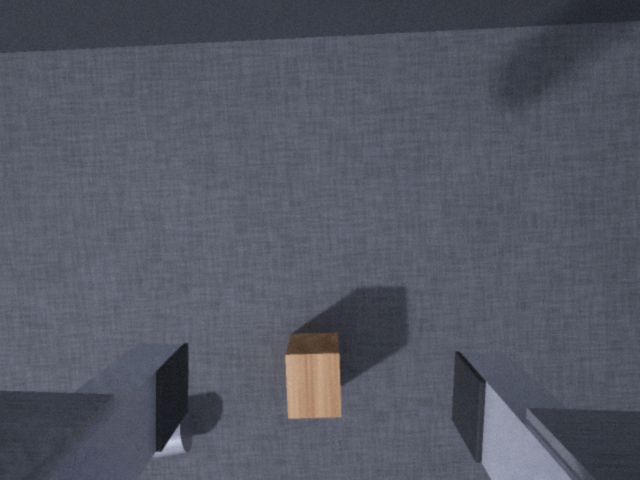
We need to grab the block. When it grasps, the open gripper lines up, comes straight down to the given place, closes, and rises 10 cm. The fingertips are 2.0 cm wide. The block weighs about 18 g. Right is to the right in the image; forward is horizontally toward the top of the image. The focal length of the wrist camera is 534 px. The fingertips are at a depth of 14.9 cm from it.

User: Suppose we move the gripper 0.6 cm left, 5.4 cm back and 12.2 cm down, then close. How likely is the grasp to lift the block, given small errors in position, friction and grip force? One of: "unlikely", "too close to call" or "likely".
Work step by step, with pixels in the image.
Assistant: Open fingertips: (239, 400) and (382, 405)
Their height above the table: 1.4 cm
Way in: clear.
The fingers overlap it by 2.4 cm from their tips.
Width at the pads: 2.4 cm
Once gripped, the pads press on it head-on.
Weight: about 18 g
Center of mass: (314, 372), 1.4 cm horizontally from the middle of where it's gripped
The pads can hold that.
Answer: likely
